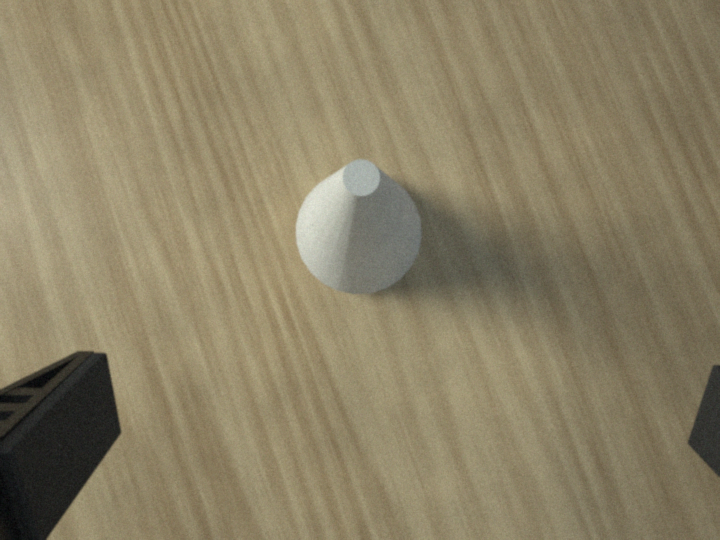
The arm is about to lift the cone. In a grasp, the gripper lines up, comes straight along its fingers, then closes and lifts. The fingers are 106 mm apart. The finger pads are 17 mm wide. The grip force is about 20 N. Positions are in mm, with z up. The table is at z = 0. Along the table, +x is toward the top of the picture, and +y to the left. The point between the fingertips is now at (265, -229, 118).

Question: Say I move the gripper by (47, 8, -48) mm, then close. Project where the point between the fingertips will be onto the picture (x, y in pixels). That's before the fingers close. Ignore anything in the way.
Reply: (361, 202)

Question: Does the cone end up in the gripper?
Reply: Yes
